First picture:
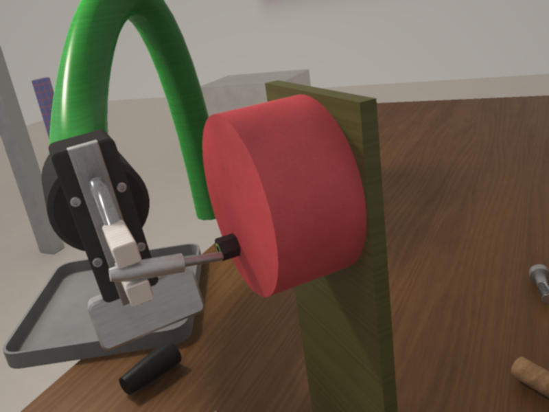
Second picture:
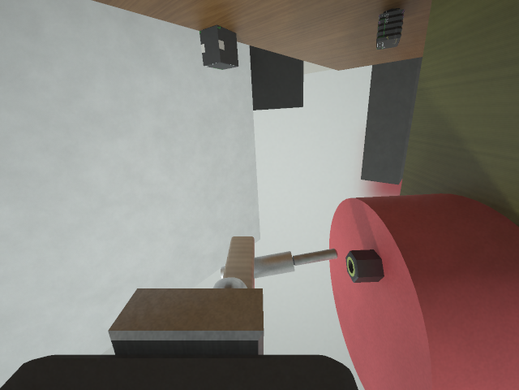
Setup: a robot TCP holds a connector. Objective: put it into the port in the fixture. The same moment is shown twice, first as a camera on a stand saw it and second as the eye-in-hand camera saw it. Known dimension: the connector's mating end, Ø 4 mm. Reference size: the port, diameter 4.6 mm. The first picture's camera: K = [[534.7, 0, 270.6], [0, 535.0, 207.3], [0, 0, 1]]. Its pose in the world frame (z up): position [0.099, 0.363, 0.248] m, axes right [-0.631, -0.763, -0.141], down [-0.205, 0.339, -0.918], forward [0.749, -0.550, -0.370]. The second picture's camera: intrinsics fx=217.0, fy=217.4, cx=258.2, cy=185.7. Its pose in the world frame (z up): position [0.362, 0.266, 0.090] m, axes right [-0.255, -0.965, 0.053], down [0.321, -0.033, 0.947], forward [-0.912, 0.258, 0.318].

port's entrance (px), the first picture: (218, 250)
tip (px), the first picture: (222, 255)
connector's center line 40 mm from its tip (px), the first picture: (129, 271)
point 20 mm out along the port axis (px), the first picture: (176, 263)
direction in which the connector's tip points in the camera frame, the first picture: [0.91, -0.13, 0.40]
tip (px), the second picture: (336, 253)
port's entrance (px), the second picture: (350, 266)
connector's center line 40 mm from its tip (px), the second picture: (240, 270)
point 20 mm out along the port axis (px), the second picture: (294, 268)
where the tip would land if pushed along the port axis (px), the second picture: (340, 252)
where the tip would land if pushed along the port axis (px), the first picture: (225, 254)
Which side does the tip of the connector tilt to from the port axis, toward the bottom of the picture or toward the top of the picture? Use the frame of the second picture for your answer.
up
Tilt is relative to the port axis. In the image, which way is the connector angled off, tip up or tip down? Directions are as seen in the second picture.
Tip up
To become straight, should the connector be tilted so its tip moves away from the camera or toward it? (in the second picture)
It should be tilted so its tip moves away from the camera.
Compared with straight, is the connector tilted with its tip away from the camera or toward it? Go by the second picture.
It's tilted with its tip toward the camera.
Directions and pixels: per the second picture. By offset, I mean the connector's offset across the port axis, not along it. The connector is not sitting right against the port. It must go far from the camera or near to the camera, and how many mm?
Near to the camera, by 9 mm.
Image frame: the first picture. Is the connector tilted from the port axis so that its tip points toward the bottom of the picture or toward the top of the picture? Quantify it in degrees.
down, 8 deg
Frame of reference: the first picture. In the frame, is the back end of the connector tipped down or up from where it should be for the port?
up
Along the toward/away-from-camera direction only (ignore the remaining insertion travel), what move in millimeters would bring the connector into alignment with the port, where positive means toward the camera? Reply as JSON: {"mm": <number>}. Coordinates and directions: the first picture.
{"mm": -10}
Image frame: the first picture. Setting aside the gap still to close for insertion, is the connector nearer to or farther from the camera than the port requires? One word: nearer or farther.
nearer
